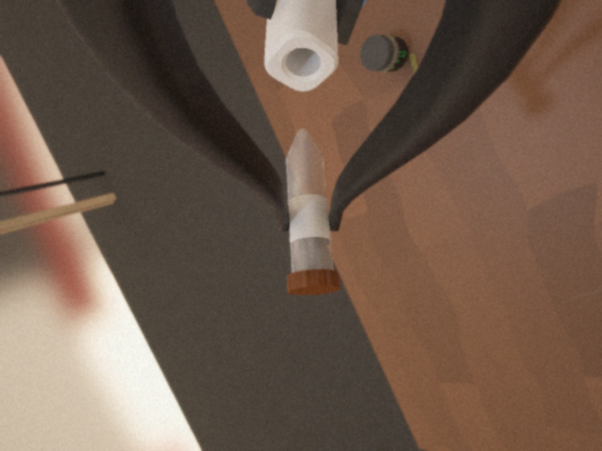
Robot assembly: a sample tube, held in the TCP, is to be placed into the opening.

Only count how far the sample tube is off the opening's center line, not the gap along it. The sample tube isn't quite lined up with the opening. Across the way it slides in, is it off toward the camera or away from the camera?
away
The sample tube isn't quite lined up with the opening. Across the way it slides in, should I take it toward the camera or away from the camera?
toward
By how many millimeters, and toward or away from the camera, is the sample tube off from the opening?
6 mm away from the camera.
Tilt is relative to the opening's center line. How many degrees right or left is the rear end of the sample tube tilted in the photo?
3.9° right.
